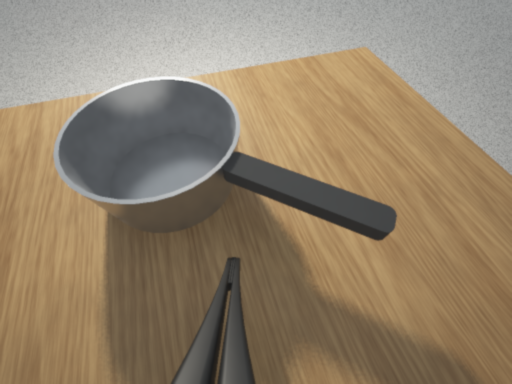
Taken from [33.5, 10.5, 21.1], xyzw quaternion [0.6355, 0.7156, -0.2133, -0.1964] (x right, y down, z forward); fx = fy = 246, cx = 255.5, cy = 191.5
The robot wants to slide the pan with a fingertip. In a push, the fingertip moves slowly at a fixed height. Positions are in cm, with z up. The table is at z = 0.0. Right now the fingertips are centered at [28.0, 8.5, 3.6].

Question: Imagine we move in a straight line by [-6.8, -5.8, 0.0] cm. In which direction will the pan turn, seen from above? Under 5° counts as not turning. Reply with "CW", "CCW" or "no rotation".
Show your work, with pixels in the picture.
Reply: The push goes from [234, 260] to [182, 177].
In the picture, it goes mostly up.
The center of mass is at [172, 162]. Projected to the push's height, it's at [169, 155].
The push's line passes through the center of mass.
Pushing up, through the center of mass, slides it with almost no turn.
Answer: no rotation
